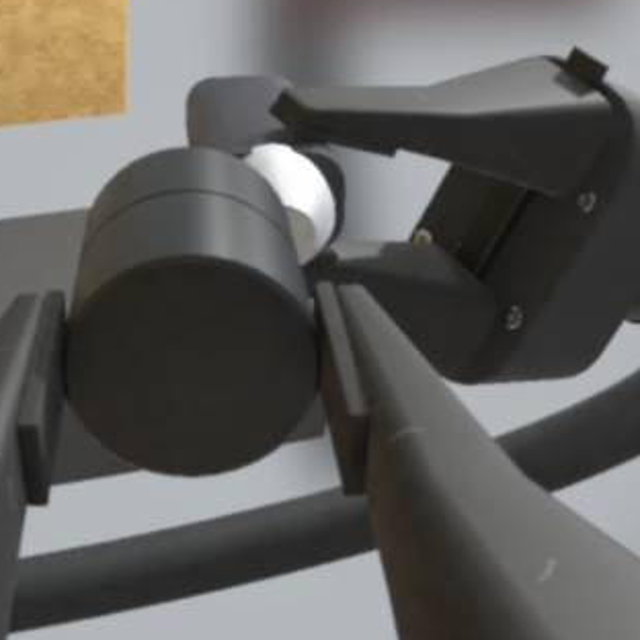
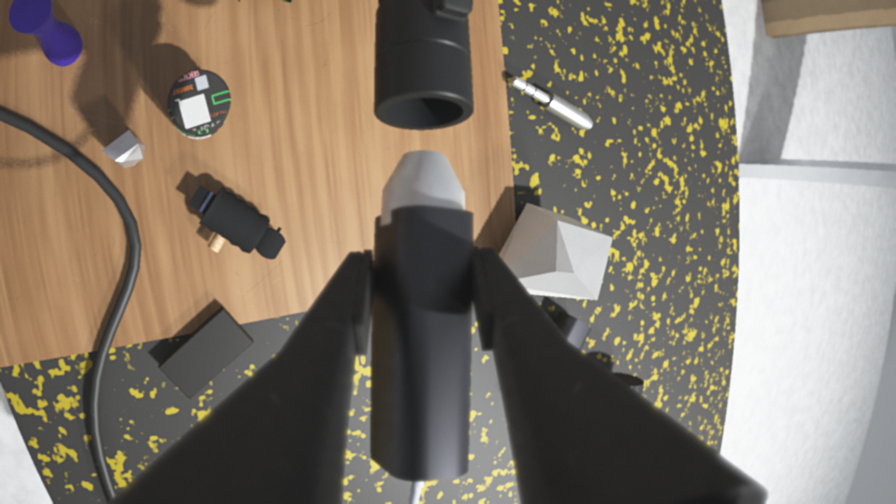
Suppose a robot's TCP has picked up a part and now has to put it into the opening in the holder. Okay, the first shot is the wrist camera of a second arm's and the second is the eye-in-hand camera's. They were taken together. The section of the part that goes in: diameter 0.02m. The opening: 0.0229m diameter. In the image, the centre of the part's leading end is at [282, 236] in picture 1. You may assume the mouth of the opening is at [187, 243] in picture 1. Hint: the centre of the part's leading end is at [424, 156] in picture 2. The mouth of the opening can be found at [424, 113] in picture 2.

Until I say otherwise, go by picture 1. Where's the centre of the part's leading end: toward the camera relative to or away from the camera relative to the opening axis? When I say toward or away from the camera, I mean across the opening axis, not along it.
away
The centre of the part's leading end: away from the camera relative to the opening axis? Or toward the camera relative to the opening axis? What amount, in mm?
9 mm away
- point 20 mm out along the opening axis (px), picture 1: [186, 191]
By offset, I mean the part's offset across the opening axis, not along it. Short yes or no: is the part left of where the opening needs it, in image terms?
No
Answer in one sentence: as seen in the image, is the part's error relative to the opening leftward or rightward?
Its error is rightward.
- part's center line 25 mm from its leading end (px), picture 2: [421, 257]
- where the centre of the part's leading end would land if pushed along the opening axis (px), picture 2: [422, 88]
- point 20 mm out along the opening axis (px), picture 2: [425, 179]
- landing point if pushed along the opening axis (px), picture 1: [295, 289]
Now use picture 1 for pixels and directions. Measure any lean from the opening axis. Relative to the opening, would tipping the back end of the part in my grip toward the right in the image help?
Yes
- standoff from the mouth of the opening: 19 mm
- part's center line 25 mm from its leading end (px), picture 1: [266, 186]
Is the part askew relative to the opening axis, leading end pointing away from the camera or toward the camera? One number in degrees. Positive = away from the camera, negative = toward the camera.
-3
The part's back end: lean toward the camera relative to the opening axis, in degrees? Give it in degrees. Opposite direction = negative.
-3
